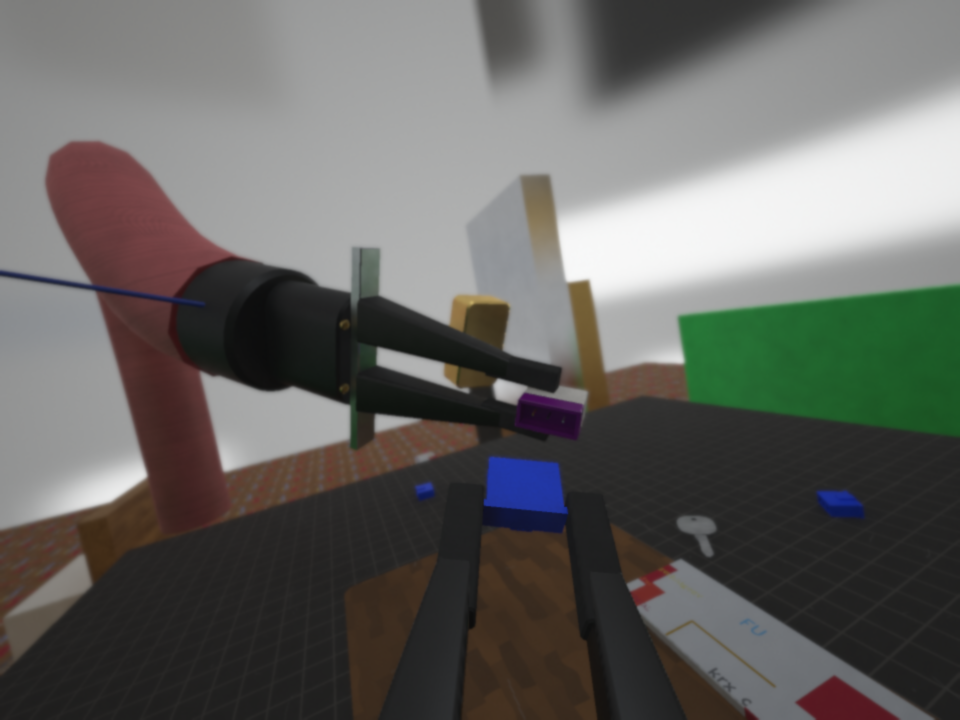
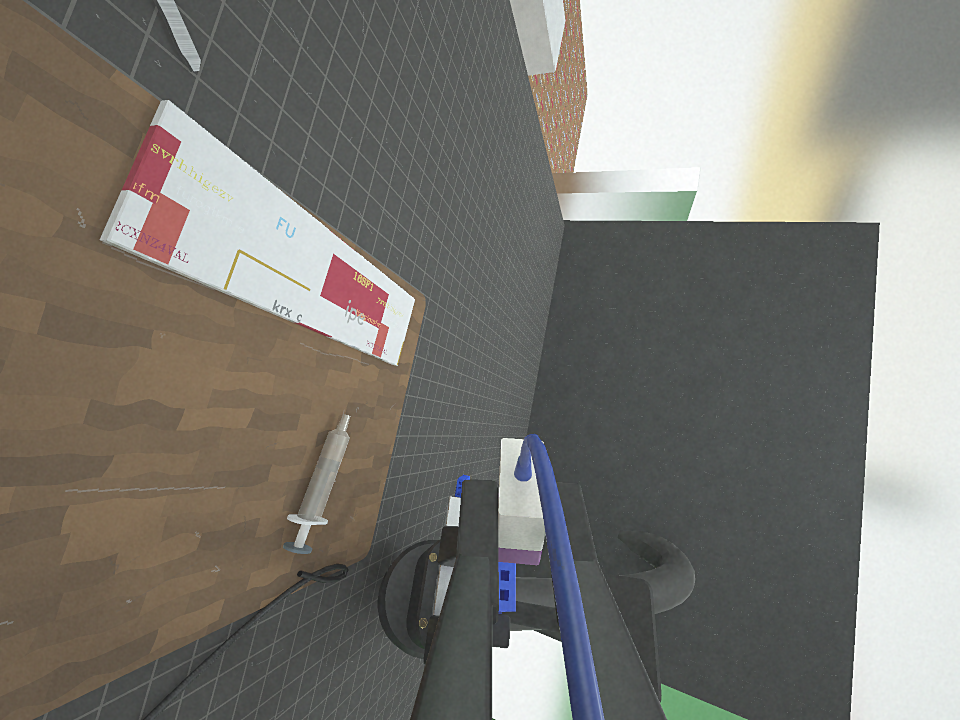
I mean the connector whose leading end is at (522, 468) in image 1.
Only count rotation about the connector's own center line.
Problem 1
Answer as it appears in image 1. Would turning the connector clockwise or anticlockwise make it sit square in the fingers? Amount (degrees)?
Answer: anticlockwise, 2 degrees
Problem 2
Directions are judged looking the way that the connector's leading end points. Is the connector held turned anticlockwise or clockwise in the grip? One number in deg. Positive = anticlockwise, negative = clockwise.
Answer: -2
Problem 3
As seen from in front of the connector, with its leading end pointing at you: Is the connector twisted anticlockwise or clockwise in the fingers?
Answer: anticlockwise
